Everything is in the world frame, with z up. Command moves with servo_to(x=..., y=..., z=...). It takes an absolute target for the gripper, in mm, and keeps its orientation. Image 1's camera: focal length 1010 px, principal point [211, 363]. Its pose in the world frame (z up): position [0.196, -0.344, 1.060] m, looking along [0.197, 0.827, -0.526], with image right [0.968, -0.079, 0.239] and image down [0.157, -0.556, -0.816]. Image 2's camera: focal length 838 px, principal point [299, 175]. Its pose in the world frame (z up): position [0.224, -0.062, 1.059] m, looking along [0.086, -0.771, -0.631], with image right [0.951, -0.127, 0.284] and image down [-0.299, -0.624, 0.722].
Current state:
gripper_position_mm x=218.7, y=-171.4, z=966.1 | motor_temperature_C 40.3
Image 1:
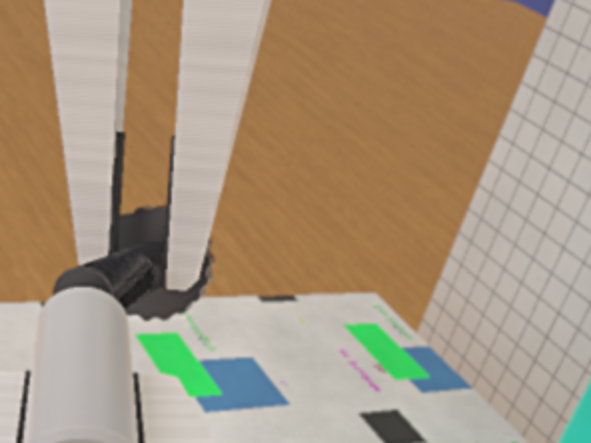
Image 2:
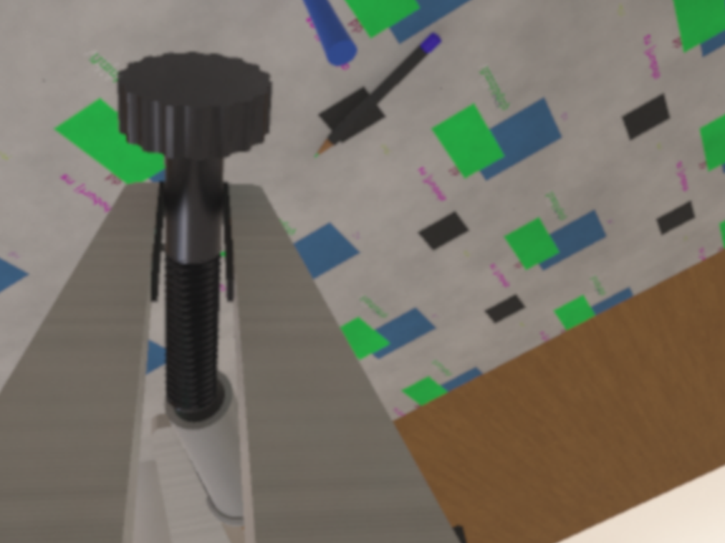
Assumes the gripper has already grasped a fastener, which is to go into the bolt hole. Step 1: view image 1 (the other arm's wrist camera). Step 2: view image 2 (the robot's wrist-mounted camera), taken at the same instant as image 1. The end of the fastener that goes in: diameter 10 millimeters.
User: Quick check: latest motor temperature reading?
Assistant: 40.3 C
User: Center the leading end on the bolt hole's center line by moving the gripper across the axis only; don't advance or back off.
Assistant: servo_to(x=219.3, y=-171.7, z=963.5)
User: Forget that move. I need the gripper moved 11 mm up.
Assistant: servo_to(x=218.7, y=-171.4, z=977.1)
